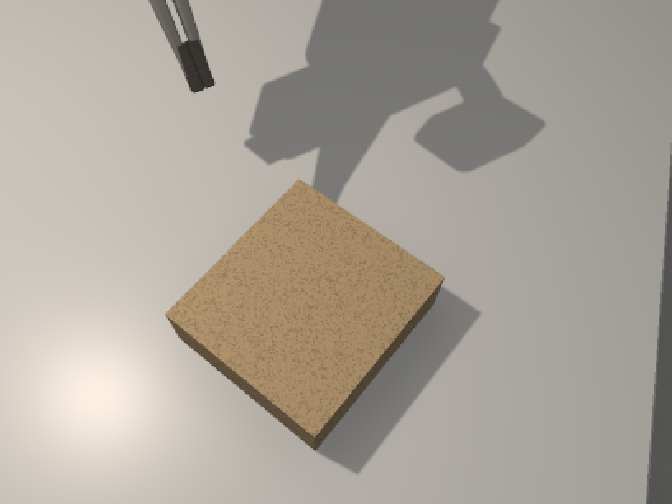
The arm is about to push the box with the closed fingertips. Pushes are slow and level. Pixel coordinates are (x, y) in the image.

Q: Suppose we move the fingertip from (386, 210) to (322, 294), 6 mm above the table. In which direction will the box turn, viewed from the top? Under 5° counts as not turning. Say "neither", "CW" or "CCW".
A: neither
